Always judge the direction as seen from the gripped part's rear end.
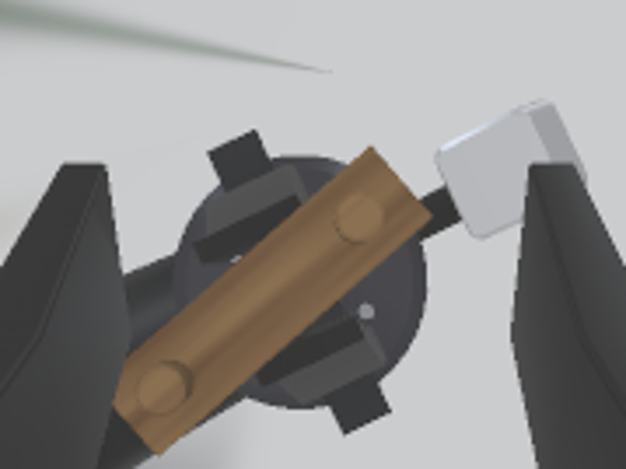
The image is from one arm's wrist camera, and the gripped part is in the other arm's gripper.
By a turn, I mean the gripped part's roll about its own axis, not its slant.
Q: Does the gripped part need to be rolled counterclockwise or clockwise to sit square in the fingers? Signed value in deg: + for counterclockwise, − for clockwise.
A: 15
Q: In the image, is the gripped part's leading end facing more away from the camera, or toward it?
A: toward
